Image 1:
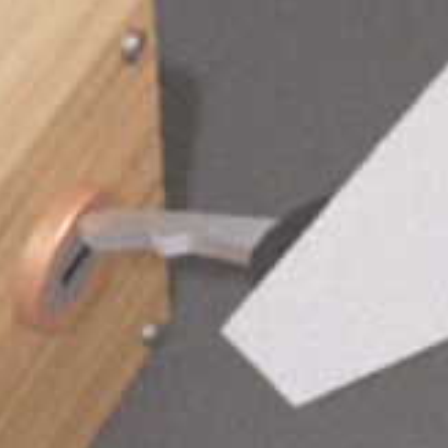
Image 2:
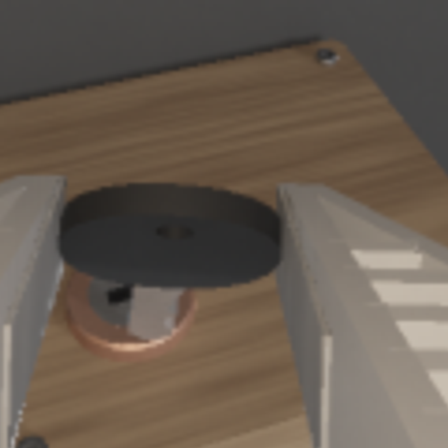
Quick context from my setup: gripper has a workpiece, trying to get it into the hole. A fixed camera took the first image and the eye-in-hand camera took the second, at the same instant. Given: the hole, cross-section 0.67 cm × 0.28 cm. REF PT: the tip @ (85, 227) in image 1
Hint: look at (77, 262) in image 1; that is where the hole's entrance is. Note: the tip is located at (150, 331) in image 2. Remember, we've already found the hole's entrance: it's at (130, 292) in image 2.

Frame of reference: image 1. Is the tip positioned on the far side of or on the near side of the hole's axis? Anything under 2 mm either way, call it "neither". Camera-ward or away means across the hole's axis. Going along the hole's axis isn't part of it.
near side

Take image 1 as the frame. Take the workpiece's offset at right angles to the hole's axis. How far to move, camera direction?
7.8 mm away from the camera.

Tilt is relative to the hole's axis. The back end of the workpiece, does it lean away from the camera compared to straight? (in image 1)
No

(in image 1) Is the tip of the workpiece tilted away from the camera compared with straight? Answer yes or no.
yes

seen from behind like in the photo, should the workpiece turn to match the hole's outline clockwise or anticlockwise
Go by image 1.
anticlockwise

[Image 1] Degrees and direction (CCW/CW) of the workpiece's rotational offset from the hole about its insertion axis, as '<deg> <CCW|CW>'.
20 CW
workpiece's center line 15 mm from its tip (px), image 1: (195, 237)
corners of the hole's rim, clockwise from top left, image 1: (91, 234), (93, 247), (63, 290), (61, 277)
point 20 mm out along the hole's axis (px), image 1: (230, 333)
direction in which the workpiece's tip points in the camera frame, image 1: [-0.83, -0.05, 0.56]
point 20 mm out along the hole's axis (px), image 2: (128, 186)
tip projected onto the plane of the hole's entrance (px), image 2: (150, 340)
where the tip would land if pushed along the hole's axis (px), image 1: (71, 221)
